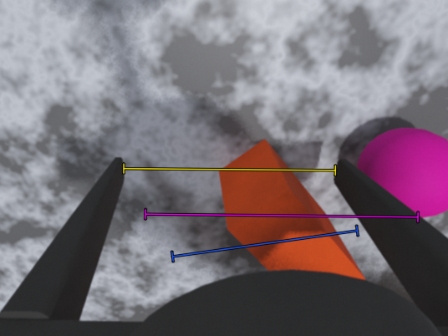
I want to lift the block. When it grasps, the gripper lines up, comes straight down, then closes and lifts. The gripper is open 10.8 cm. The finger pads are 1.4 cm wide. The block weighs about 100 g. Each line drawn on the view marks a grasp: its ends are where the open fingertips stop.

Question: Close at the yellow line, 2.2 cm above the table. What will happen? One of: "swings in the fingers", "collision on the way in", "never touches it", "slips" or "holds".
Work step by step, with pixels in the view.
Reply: Open fingertips: [123, 168] and [335, 170]
Way in: clear.
The fingers overlap it by 2.9 cm from their tips.
They meet a corner or a slope.
That's too steep for friction to hold.
Answer: slips
